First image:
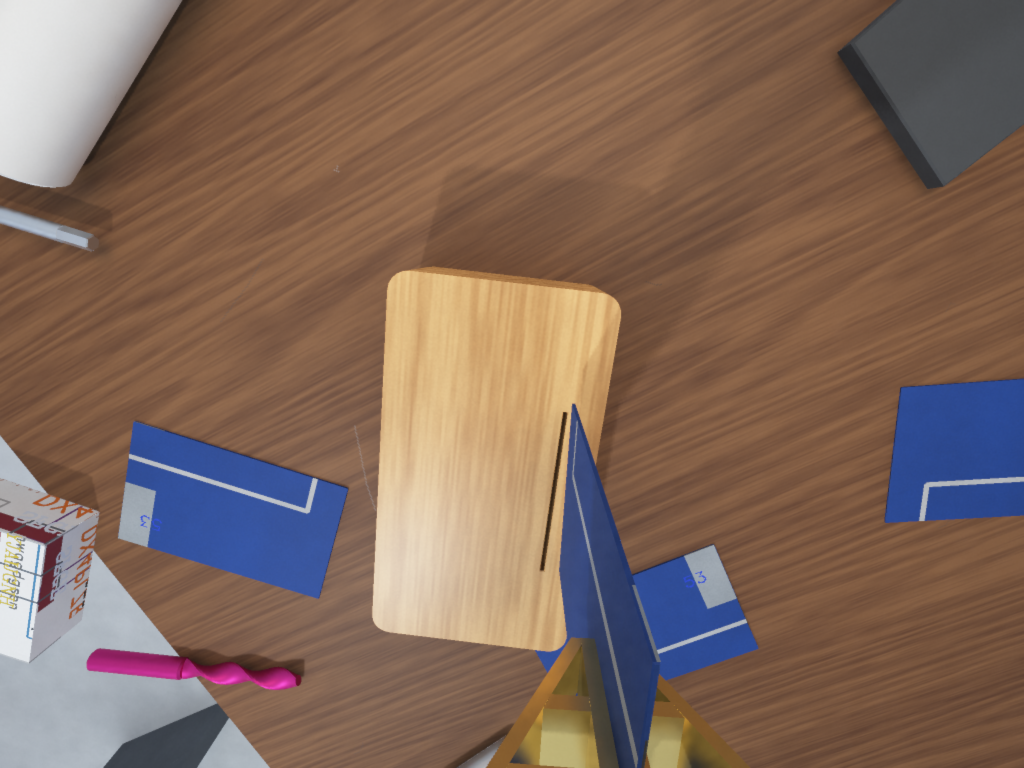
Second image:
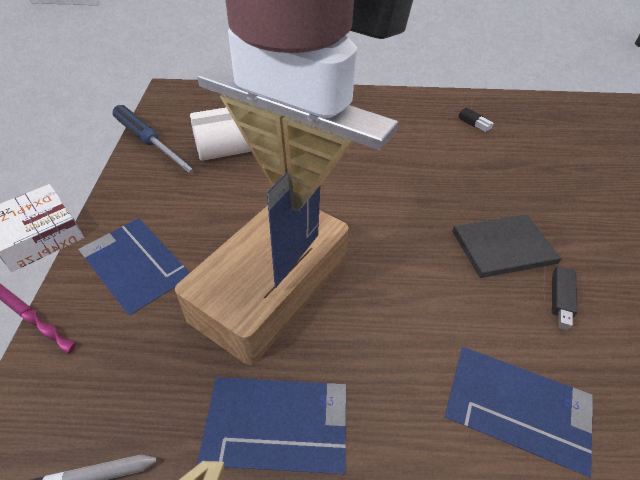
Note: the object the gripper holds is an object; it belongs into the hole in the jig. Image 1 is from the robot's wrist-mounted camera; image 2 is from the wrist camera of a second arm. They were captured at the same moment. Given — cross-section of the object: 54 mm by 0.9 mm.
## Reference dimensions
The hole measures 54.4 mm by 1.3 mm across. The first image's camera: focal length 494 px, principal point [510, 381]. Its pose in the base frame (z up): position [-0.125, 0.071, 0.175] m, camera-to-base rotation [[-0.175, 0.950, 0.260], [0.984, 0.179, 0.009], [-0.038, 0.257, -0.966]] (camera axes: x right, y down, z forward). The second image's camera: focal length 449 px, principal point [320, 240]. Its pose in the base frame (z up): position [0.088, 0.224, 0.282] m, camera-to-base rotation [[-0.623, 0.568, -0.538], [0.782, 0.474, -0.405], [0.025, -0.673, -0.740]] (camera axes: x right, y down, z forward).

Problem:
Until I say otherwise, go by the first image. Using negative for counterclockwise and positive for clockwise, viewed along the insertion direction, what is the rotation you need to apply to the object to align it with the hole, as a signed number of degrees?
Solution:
+4°

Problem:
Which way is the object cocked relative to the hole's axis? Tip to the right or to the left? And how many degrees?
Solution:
left, 1 degree

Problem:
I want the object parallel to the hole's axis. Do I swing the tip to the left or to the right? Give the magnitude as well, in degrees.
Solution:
right, 1 degree

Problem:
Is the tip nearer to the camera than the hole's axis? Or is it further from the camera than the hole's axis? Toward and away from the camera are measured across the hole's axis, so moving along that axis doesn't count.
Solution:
nearer

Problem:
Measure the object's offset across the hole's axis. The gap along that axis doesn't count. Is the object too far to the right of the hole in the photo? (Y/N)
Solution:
Y

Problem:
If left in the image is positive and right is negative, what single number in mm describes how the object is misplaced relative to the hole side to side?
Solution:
-4 mm

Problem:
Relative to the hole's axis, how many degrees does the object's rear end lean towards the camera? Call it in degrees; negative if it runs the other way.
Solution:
-2
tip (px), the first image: [566, 490]
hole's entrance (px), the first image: [553, 495]
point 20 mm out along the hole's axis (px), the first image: [556, 530]
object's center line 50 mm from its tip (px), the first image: [590, 619]
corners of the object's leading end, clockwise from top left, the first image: [571, 407], [574, 407], [562, 565], [559, 565]
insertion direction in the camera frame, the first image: [0.04, -0.26, 0.97]
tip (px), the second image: [297, 260]
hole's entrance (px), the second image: [289, 271]
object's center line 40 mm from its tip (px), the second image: [297, 221]
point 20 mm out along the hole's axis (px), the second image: [288, 252]
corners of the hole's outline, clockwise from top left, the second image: [310, 248], [312, 249], [266, 297], [264, 296]
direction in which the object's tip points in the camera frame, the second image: [-0.03, 0.65, 0.76]
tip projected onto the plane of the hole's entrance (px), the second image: [297, 267]
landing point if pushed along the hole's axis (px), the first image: [564, 478]

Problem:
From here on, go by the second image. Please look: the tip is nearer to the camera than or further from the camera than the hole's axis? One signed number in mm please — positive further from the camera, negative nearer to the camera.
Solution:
3

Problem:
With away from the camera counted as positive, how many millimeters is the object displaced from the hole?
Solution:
3 mm
